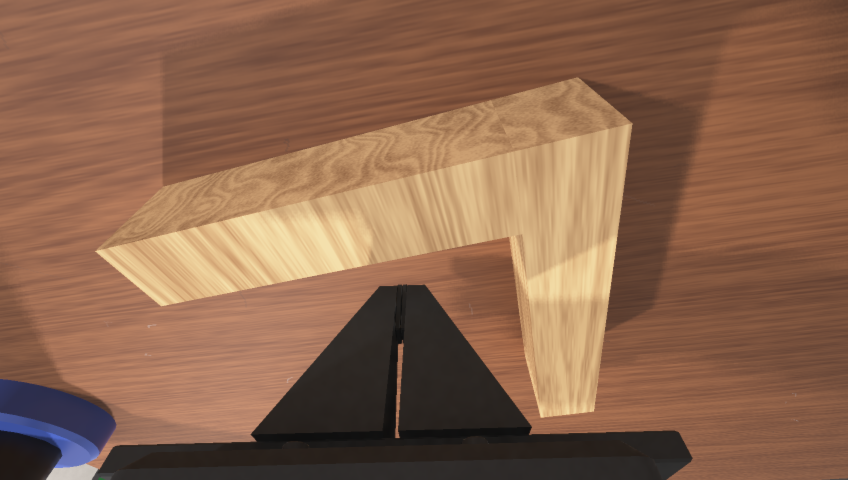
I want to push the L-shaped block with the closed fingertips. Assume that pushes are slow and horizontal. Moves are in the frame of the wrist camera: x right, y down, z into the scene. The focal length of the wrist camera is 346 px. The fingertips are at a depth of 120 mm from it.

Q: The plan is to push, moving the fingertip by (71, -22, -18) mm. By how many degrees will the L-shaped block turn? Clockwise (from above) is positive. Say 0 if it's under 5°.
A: 0

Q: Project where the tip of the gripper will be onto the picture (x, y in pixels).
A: (639, 227)

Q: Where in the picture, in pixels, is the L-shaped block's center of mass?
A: (463, 259)

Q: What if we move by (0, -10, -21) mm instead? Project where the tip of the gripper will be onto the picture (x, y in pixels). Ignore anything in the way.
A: (399, 269)
